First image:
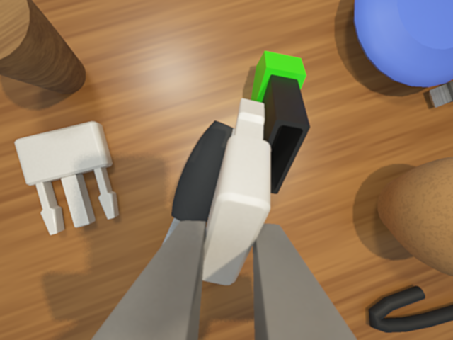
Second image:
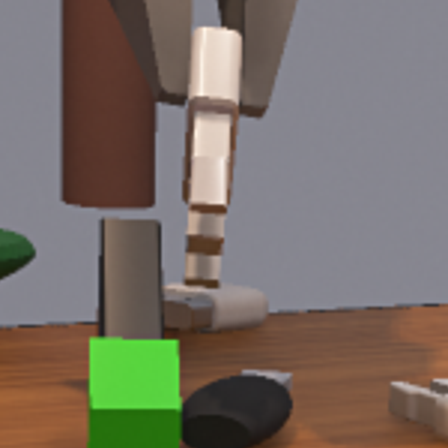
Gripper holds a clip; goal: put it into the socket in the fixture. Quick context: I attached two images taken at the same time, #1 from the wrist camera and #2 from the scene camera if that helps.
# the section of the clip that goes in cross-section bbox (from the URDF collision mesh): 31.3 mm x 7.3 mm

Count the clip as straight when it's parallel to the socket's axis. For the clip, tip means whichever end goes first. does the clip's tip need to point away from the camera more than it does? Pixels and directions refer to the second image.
no
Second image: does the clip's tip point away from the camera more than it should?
yes
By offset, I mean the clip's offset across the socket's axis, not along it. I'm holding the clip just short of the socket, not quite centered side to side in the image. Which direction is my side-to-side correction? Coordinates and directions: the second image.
Leftward.
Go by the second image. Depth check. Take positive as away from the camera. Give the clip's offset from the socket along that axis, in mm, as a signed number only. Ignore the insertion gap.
-8
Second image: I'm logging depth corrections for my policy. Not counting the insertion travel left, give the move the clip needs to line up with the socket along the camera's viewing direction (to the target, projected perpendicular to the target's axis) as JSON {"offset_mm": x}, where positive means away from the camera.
{"offset_mm": 8}
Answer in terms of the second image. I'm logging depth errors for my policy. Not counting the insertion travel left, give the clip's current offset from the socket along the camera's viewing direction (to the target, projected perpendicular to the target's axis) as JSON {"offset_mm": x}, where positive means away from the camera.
{"offset_mm": -8}
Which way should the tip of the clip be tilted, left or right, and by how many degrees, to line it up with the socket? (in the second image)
Right, 4.6 degrees
